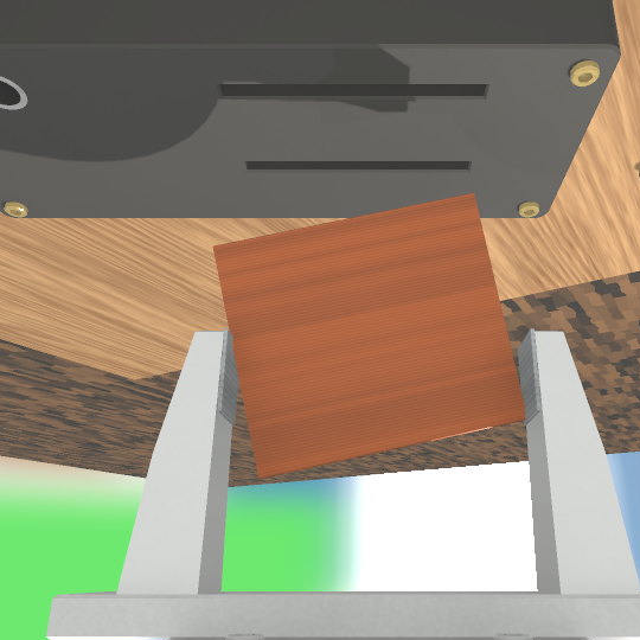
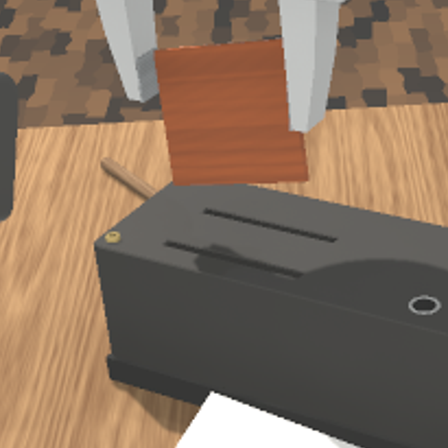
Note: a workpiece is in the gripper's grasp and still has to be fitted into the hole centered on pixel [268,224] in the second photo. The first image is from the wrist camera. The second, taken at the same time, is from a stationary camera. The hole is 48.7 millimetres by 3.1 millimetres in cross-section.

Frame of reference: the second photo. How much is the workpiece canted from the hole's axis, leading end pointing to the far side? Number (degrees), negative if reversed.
-18
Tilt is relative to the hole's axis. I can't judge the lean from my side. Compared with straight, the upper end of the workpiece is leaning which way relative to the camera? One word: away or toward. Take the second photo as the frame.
away
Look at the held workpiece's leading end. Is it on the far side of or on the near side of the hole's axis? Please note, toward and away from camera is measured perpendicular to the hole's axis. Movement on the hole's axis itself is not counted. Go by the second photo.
Near side
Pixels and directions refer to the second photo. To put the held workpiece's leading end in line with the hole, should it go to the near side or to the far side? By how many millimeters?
14.3 mm to the far side
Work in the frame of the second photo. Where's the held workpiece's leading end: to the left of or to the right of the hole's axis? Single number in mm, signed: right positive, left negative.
-7.7
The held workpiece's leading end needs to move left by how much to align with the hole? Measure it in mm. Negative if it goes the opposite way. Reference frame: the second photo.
-7.7
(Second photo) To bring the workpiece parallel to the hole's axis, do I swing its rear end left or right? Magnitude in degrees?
3° right
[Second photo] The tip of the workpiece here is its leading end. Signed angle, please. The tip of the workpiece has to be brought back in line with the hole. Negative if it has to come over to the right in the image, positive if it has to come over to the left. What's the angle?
3°
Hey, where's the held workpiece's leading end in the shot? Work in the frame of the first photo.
(344, 220)
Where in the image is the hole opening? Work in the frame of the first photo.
(357, 166)
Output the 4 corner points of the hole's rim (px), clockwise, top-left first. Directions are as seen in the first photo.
(244, 162), (469, 162), (467, 171), (246, 171)
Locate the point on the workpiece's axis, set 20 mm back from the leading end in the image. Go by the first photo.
(368, 327)
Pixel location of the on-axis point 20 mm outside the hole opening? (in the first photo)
(356, 248)
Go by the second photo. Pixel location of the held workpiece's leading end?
(239, 183)
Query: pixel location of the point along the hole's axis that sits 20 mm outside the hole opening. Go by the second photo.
(263, 169)
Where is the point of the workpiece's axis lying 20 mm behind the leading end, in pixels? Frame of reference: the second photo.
(230, 117)
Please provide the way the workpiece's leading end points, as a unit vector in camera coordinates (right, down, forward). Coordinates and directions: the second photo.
[0.12, 0.97, 0.21]
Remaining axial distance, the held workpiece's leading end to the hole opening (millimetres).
23.3 mm
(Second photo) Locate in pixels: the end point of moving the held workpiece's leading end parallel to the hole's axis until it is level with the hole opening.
(246, 249)
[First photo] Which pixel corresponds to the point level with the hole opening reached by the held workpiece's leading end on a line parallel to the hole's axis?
(346, 115)
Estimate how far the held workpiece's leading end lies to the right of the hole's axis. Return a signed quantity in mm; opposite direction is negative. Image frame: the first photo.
-2.3
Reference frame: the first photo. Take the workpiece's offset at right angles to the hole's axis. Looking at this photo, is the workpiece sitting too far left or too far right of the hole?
It's sitting too far left.
